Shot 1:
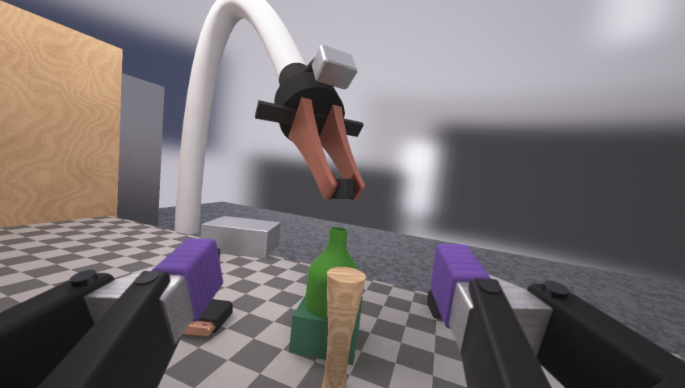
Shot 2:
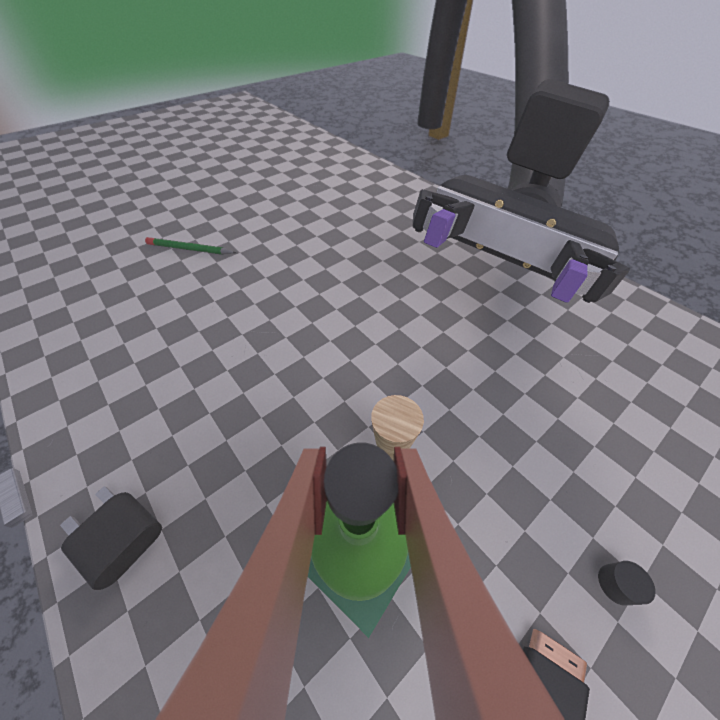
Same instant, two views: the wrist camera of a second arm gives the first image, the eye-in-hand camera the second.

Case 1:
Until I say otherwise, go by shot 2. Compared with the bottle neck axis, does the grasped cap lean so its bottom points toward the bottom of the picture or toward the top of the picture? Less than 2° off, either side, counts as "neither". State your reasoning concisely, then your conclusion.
Bottom at [358, 489]
10 mm back along its center line: [360, 483]
If it were straight, that would be at [358, 479]
The difference has a component of 4.6 px toward the bottom of the picture
At about 3.54 px/mm, that's 4.6 / 3.54 = 1.3 mm
Its top leans asin(1.3 / 10) = 7° that way, so its bottom points toward the top of the picture
Answer: Up
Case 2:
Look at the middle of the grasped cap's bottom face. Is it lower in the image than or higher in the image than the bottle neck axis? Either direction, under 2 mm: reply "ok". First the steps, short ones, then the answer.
Bottom at [358, 489], bottle neck at [358, 515]
Gap along the axis ≈ 27.2 mm
Pushed straight on, it lands at [358, 512]
Its miss has a component of 3.7 px toward the top of the picture
Scale that way ≈ 2.87 px/mm
Offset = 3.7 / 2.87 = 1.3 mm
Answer: ok
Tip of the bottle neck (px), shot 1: [338, 229]
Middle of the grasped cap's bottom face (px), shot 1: [342, 198]
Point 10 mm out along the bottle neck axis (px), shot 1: [340, 217]
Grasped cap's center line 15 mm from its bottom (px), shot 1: [342, 181]
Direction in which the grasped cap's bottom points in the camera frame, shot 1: [0.01, 1.00, 0.00]
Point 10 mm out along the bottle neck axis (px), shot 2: [358, 508]
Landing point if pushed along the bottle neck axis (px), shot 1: [339, 229]
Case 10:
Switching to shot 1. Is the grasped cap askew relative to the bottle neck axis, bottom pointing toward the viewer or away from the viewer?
Toward
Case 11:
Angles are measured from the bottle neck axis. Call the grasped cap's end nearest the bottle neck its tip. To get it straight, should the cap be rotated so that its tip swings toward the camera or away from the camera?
Away from the camera
